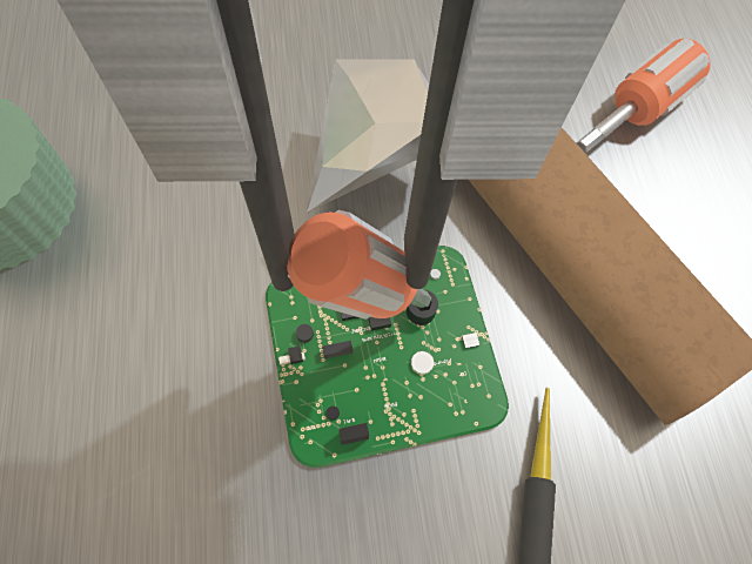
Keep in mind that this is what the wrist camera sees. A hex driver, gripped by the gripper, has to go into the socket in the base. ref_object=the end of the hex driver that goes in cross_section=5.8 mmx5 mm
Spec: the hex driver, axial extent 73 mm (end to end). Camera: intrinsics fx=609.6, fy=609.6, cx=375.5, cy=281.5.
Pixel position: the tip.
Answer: (423, 299)
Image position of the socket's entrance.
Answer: (423, 303)
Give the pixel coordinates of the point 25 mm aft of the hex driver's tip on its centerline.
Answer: (396, 287)
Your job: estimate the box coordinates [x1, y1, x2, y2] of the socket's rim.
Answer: [414, 295, 431, 311]
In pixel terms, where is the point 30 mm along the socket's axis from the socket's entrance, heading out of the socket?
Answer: (434, 267)
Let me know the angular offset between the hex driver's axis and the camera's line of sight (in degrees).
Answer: 21
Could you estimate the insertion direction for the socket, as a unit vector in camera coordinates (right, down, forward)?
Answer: [-0.04, 0.40, 0.92]
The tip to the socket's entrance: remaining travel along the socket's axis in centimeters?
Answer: 0.90 cm
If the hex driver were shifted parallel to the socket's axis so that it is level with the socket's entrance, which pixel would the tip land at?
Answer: (420, 309)
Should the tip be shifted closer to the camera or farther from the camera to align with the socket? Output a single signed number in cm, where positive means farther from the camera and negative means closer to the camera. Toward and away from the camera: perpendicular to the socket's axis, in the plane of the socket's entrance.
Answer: 0.23
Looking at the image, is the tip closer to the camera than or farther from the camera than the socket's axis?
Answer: closer
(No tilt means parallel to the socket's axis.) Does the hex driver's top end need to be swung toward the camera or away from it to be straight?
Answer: The top end needs to be swung away from the camera.
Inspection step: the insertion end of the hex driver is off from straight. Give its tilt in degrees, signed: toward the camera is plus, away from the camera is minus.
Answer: -20°
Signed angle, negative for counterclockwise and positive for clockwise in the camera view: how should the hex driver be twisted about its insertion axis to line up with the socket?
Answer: -11°
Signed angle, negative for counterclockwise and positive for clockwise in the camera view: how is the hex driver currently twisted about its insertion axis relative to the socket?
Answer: 11°
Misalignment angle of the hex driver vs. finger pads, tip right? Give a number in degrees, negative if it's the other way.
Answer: 26
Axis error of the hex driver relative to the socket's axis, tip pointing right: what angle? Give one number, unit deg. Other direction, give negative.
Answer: 21
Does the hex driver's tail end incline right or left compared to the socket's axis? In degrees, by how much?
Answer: 21 deg left
